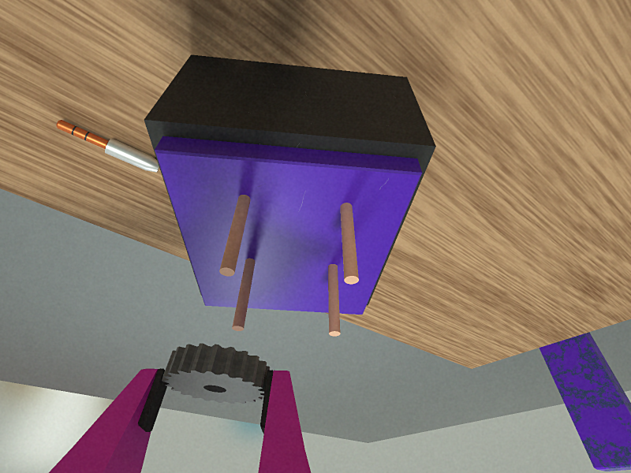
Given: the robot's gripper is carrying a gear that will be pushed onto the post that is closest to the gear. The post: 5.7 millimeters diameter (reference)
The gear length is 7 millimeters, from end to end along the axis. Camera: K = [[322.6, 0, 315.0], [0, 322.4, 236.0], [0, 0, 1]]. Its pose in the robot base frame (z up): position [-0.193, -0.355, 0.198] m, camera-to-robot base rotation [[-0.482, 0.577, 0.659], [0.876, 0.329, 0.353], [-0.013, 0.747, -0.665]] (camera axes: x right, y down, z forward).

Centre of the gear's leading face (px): (221, 364)
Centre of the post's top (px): (227, 272)
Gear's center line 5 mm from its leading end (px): (217, 380)
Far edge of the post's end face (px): (226, 276)
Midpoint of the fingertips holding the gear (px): (217, 373)
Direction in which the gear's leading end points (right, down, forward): [0.07, -0.74, 0.66]
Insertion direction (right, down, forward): [0.01, -0.75, 0.66]
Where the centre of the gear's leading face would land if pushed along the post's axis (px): (240, 272)
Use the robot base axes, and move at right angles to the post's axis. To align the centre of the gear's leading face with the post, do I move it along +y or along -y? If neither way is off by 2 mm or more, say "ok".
-y
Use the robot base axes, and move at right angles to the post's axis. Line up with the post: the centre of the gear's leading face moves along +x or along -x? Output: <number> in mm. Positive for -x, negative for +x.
-2.0
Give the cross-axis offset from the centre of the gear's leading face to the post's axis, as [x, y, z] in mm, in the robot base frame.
[2.0, -4.6, 0.0]
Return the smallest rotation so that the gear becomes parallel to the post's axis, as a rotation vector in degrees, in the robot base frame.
[-3, -1, 0]
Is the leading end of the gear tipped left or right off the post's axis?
Right
